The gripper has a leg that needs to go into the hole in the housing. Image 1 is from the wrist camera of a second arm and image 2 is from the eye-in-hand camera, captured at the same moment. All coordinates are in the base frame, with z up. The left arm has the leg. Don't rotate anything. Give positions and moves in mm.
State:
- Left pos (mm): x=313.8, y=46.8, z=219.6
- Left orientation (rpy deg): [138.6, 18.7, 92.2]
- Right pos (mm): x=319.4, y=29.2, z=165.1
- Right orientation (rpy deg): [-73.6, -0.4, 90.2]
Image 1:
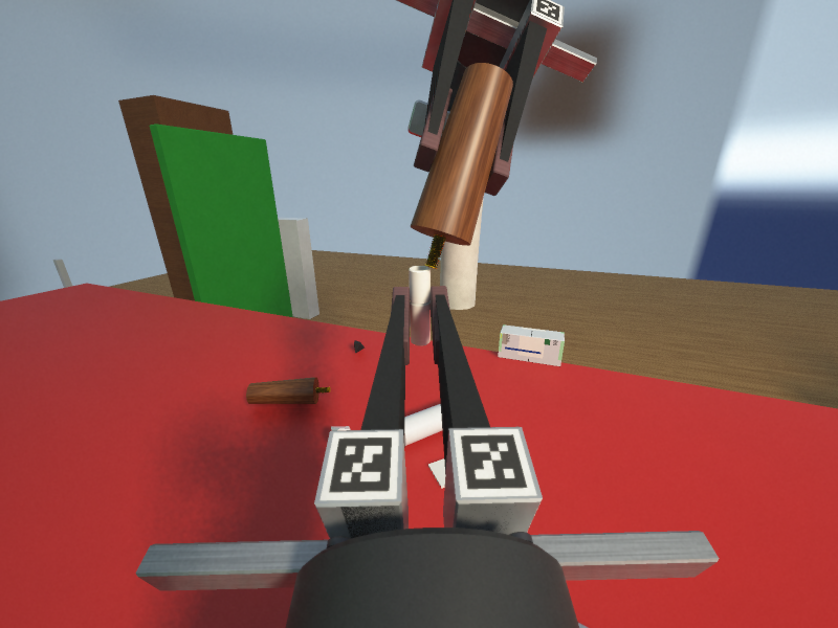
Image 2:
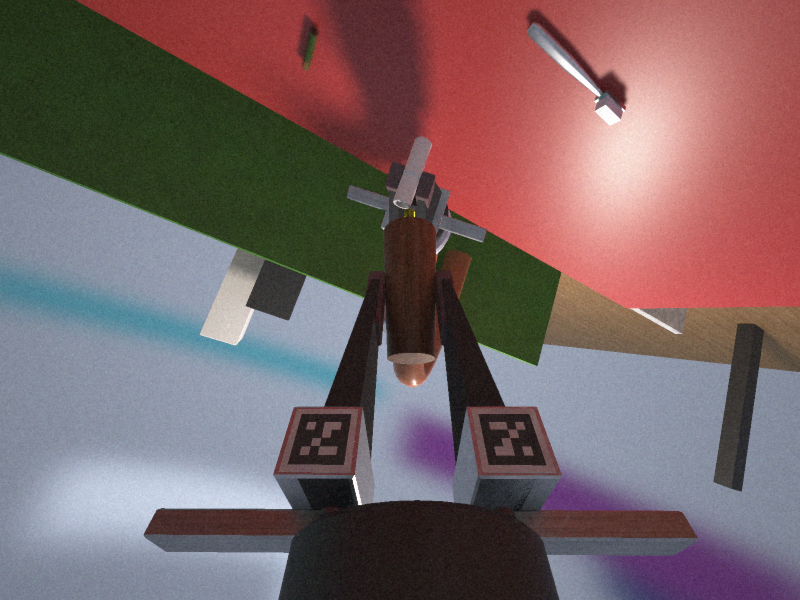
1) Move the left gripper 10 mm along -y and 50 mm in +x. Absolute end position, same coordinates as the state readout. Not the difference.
x=363.8, y=36.8, z=219.6
